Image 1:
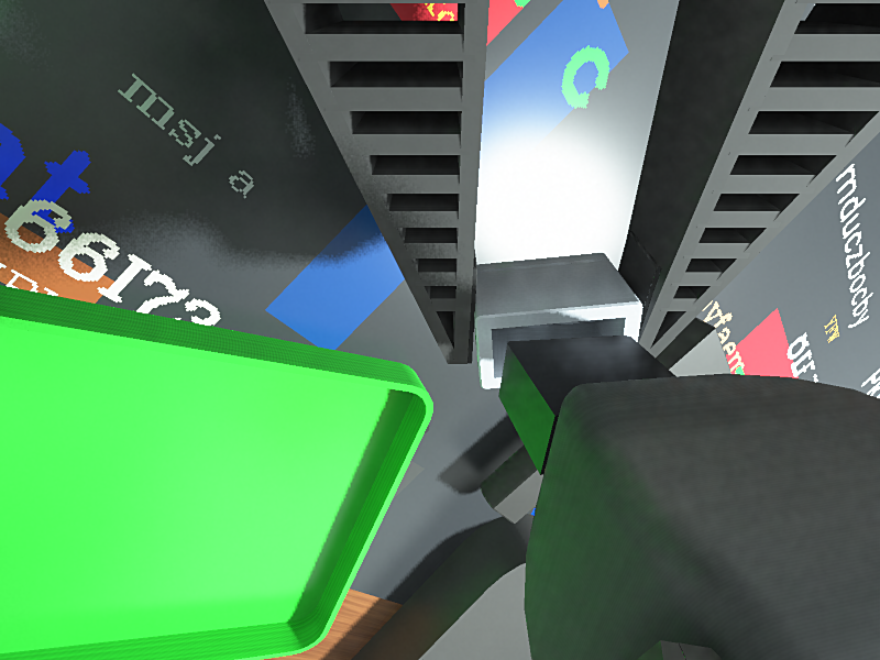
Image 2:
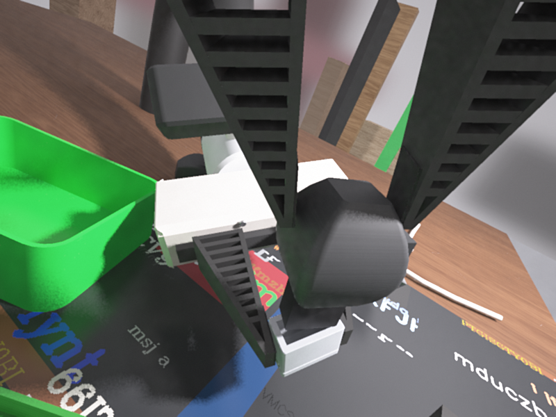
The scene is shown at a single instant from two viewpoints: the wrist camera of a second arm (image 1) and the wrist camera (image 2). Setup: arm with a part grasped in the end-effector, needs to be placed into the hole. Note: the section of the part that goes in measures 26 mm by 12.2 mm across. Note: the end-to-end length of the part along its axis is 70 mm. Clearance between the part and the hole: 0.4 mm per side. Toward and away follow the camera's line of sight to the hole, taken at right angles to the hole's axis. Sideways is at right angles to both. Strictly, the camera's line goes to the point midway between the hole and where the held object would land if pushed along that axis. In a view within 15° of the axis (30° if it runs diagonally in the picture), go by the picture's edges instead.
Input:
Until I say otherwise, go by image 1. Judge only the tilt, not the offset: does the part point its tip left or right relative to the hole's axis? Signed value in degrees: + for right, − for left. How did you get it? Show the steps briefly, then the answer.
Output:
Tip at (561, 363)
50 mm back along its center line: (770, 621)
If it were straight, that would be at (663, 646)
The difference has a component of 112.6 px right
At about 10.0 px/mm, that's 112.6 / 10.0 = 11.3 mm
Its rear end leans asin(11.3 / 50) = 13° that way, so its tip points left
=> -13
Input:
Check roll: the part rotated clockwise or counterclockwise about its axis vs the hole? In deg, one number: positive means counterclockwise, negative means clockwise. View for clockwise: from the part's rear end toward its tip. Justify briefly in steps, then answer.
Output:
Across its tip, its midline runs from (503, 366) to (616, 359)
Matched to the hole, that would run from (503, 376) to (618, 349)
So it's rolled about 11° clockwise
=> -11
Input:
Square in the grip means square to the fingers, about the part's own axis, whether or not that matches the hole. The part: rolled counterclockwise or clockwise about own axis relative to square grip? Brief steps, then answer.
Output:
Across its tip, its midline runs from (503, 366) to (616, 359)
Square in the fingers, that would run from (507, 354) to (611, 370)
So it's rolled about 13° counterclockwise
=> Counterclockwise
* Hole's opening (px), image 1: (557, 349)
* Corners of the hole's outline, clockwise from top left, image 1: (491, 329), (625, 317), (619, 368), (494, 378)
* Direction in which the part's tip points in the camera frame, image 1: [-0.22, -0.49, 0.85]
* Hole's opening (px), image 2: (306, 323)
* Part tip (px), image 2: (306, 317)
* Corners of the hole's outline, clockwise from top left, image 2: (276, 321), (323, 303), (336, 324), (286, 345)
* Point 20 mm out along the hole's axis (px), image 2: (309, 298)
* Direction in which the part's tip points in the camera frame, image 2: [-0.21, 0.84, 0.50]
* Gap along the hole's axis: 4.8 mm
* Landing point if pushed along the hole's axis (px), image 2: (306, 323)
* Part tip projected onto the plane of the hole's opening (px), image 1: (556, 349)
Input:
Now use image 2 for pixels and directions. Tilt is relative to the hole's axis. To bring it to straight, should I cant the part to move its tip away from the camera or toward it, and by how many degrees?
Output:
Tip away from the camera, 9°
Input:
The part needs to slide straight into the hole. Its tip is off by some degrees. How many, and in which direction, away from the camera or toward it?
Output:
9 degrees, toward the camera.
